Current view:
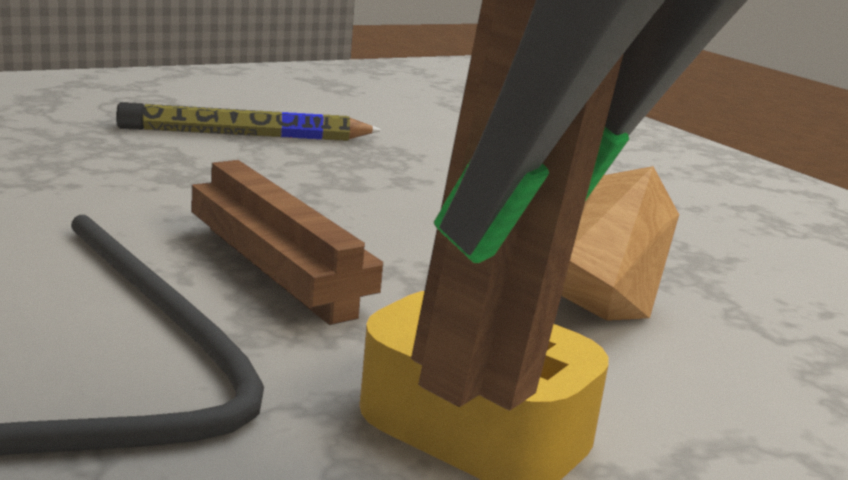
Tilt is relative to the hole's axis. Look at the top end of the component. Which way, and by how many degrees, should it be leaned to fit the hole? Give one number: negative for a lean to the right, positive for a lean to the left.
+5°

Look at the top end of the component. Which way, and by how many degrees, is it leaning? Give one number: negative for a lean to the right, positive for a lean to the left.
-5°

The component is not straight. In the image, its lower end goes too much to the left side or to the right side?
left

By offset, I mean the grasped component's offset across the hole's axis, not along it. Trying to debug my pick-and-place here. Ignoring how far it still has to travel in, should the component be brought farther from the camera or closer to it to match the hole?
Farther

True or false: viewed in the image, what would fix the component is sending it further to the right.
True

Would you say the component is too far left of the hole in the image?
Yes
